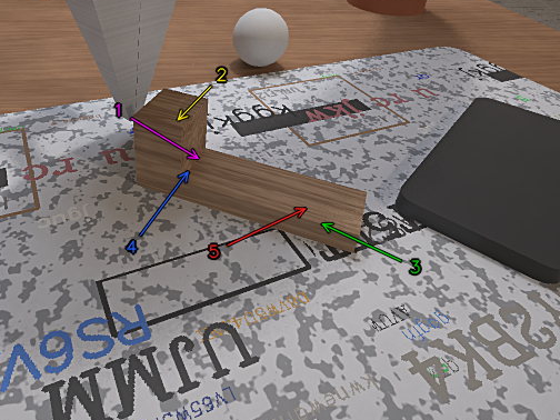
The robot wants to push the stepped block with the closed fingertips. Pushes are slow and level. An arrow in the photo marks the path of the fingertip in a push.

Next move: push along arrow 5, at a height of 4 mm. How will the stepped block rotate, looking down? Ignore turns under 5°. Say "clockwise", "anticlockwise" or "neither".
anticlockwise
